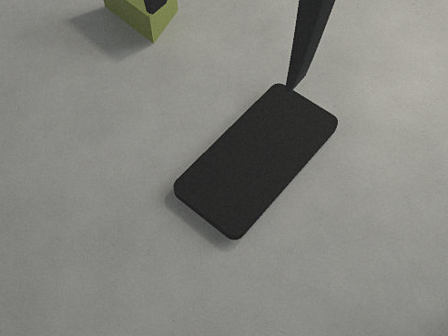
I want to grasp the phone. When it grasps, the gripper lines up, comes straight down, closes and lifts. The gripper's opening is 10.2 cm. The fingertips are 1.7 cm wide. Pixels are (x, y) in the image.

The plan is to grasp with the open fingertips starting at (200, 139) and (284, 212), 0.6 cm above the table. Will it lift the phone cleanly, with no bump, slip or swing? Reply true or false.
true
